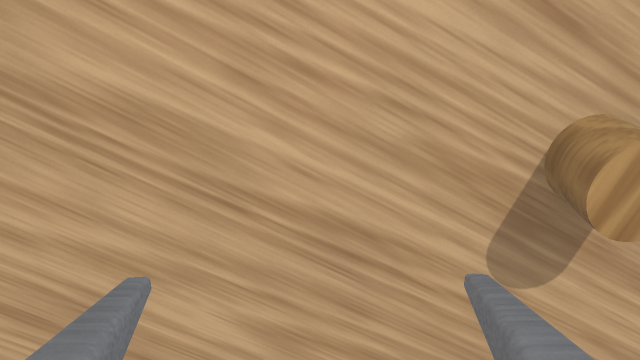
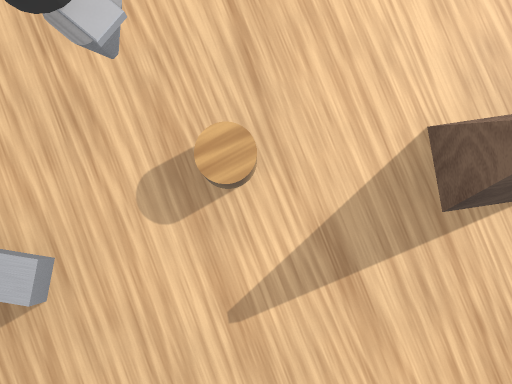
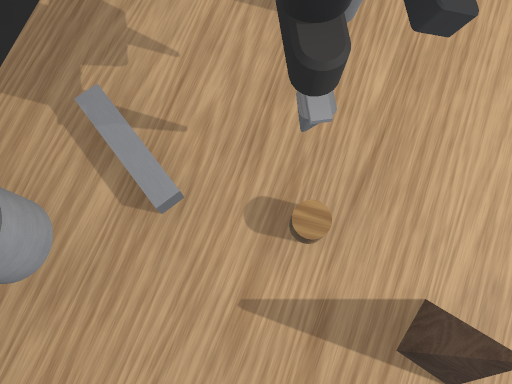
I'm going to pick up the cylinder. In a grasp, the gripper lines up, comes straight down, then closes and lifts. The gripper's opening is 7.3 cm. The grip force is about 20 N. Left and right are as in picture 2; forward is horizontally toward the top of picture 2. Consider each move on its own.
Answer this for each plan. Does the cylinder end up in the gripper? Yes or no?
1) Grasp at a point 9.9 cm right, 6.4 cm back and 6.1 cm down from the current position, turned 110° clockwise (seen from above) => Yes
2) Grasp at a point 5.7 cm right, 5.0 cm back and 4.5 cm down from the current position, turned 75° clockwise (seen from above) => No
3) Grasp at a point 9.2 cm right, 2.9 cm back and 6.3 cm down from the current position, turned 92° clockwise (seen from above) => No
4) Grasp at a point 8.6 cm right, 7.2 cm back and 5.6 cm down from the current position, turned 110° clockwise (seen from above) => Yes
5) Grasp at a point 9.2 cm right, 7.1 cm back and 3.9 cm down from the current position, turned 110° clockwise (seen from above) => No
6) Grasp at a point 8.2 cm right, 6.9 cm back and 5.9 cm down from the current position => Yes
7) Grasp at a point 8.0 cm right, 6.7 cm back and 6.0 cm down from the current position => Yes
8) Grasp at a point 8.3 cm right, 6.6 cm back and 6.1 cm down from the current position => Yes
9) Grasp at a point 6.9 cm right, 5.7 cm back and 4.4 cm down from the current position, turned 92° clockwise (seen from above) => No
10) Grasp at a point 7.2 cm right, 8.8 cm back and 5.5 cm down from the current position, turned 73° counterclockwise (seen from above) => No
